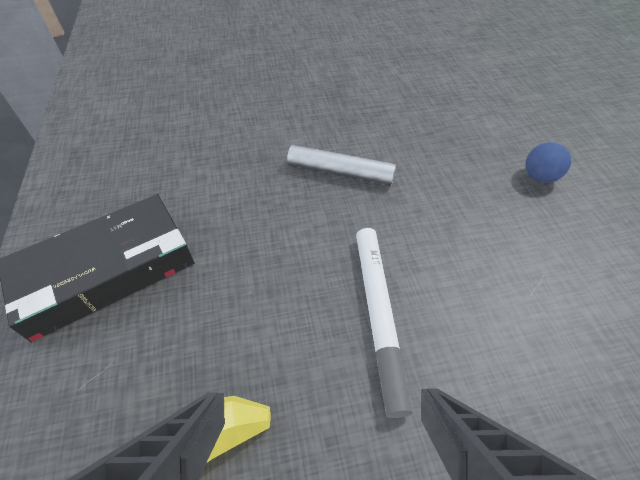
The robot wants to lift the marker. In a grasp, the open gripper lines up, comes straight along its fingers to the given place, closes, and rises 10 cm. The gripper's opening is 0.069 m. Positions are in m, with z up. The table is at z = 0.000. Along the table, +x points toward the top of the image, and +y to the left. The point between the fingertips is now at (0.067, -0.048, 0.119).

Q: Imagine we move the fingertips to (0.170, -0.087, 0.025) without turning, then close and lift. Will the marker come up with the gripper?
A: No.

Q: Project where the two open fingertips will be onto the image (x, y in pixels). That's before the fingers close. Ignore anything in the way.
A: (329, 291) and (429, 289)

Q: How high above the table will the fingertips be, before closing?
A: 0.025 m

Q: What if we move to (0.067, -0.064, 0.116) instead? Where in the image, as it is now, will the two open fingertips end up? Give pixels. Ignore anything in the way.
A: (271, 410) and (463, 407)

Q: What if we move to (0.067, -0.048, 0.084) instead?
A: (240, 432) and (405, 429)
